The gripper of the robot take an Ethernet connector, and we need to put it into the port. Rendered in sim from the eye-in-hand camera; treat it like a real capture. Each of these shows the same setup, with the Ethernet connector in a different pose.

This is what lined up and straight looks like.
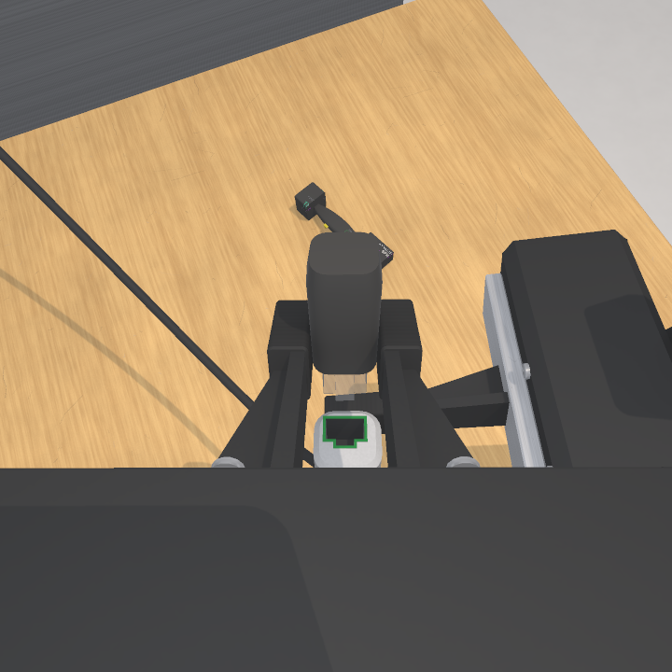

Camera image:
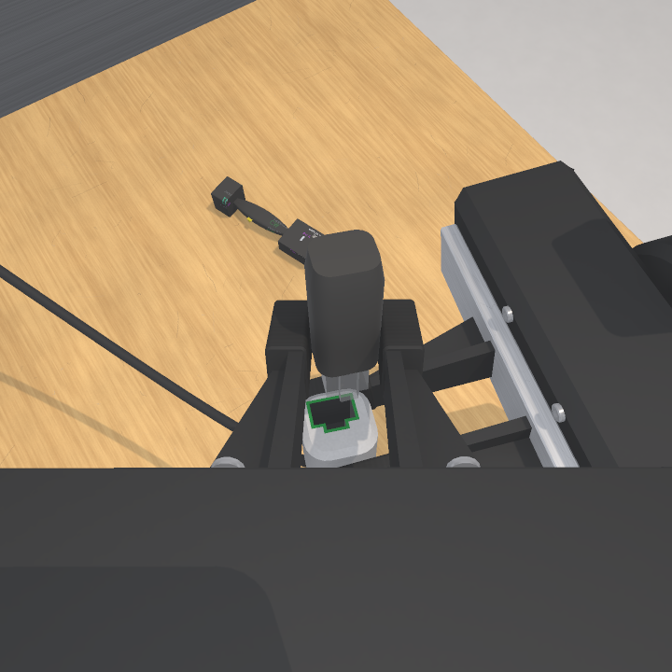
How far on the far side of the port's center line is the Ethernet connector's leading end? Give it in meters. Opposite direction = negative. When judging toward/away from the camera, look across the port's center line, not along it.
0.0025

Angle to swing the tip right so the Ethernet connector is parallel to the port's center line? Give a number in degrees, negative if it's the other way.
0.0

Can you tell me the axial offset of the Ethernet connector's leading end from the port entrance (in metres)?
0.0104 m

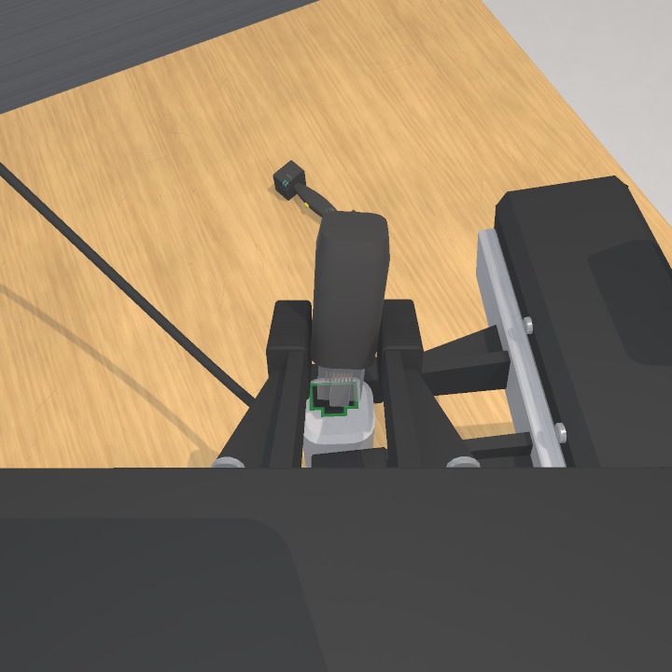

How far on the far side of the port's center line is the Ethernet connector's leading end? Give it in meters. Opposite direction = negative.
-0.0044

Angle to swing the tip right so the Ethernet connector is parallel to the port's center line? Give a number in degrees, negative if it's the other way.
4.8

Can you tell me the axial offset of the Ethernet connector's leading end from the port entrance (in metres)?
0.0096 m

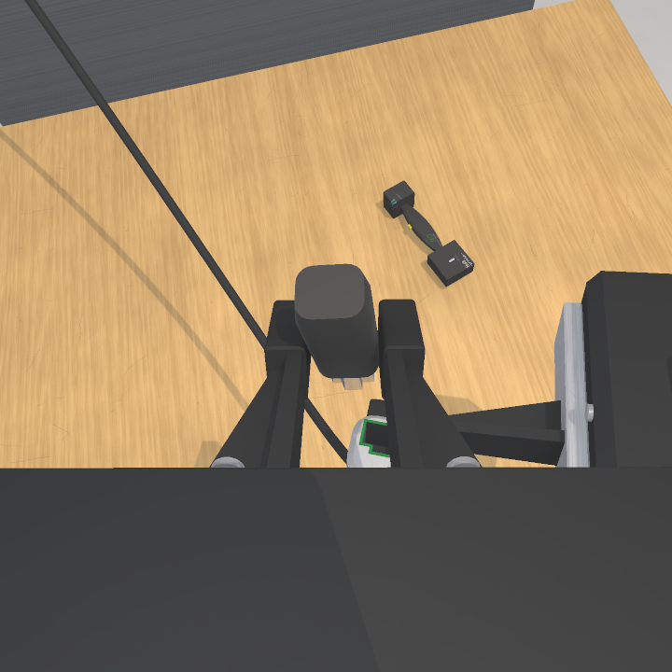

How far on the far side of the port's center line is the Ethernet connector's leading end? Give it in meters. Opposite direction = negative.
0.0086

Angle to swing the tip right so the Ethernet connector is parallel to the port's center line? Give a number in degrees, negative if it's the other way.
-5.0

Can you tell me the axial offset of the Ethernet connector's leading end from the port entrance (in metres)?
0.0216 m

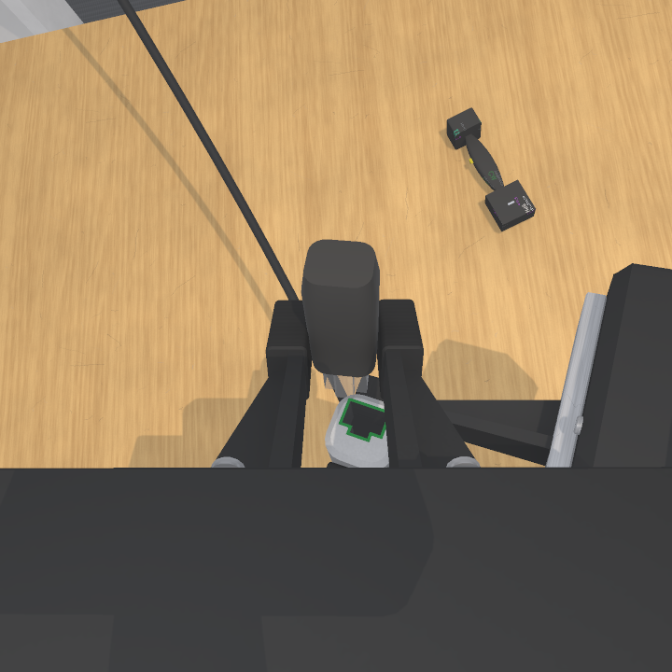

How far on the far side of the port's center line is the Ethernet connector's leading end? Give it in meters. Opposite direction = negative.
0.0057

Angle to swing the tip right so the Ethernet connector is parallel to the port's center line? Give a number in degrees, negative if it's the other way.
3.4

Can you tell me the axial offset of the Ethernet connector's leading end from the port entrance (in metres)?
0.0176 m

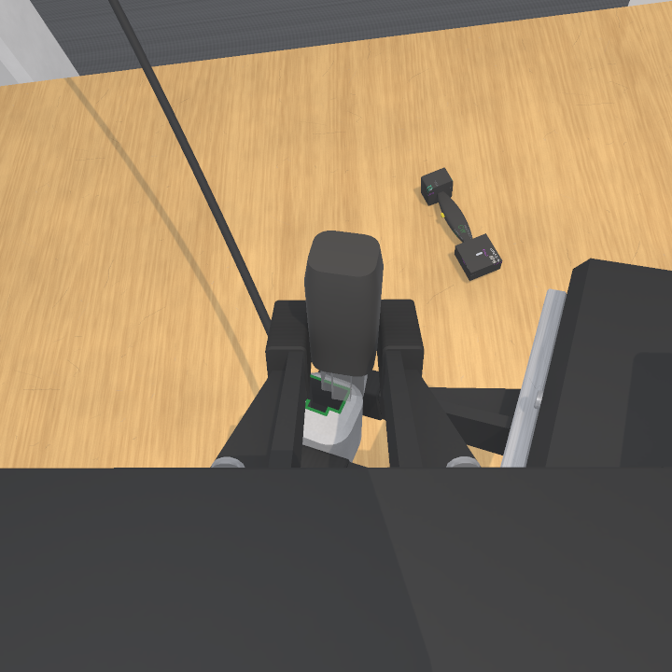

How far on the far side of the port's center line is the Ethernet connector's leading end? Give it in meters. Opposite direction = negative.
-0.0027

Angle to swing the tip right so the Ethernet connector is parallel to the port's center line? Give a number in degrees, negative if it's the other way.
0.0

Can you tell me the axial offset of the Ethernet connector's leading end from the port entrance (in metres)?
0.0095 m

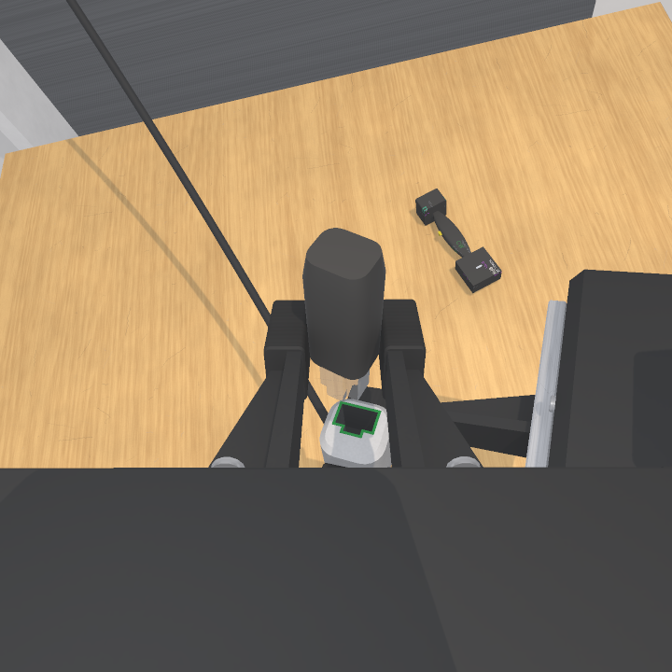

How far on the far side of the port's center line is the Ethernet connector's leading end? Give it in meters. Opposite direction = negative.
-0.0050

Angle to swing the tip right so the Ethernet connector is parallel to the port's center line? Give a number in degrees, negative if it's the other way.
3.8

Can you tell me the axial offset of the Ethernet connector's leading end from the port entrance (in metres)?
0.0281 m

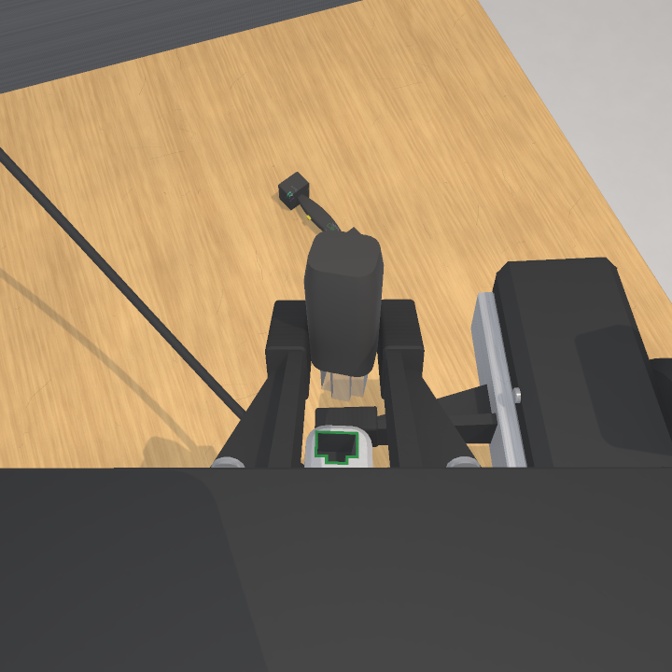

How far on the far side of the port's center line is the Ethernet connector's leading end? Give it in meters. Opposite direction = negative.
0.0048

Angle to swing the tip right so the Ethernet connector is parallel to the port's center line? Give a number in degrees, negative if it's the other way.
-5.1

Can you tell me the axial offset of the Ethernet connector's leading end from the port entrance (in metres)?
0.0309 m
